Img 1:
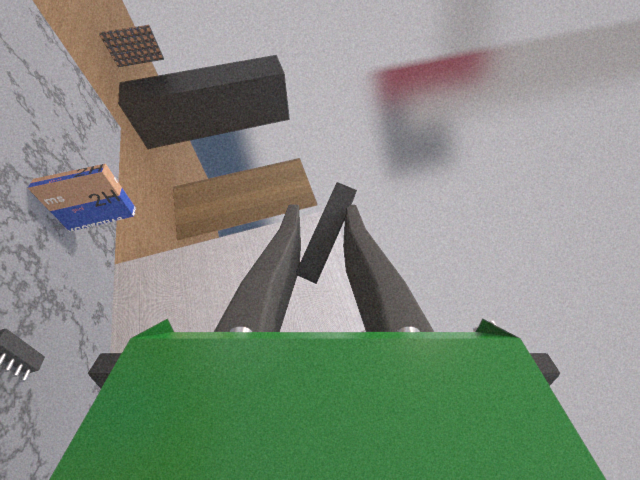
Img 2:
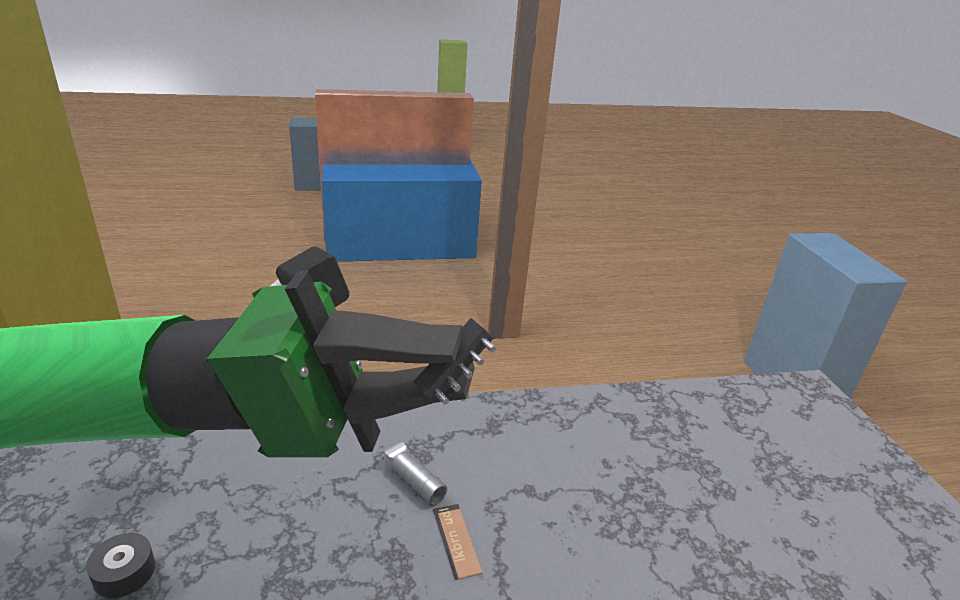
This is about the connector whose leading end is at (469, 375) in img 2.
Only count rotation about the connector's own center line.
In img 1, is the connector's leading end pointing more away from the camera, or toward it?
Away
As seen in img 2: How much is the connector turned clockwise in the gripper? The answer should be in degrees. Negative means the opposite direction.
-24
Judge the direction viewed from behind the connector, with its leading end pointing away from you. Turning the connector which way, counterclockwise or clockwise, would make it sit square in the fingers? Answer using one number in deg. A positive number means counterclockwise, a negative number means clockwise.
24
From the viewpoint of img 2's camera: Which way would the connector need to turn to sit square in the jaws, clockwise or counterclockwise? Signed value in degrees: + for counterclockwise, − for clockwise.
-24
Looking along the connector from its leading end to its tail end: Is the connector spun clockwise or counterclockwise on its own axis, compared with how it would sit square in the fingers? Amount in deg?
Counterclockwise, 24 deg
